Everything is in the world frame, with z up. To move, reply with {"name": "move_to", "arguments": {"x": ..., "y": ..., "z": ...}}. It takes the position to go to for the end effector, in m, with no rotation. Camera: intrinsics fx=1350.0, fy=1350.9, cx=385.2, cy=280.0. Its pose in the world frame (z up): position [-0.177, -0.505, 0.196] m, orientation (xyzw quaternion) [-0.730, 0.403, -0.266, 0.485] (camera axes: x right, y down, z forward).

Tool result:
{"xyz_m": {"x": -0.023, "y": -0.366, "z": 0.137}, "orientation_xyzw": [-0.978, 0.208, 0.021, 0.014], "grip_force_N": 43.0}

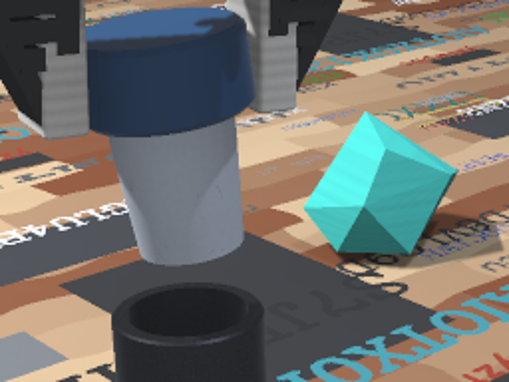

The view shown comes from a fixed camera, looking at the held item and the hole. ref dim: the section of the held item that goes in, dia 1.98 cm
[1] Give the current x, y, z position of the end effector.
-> {"x": -0.023, "y": -0.366, "z": 0.137}
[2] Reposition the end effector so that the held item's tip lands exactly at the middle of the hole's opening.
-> {"name": "move_to", "arguments": {"x": -0.022, "y": -0.363, "z": 0.124}}
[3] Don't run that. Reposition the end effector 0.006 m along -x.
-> {"name": "move_to", "arguments": {"x": -0.029, "y": -0.366, "z": 0.137}}
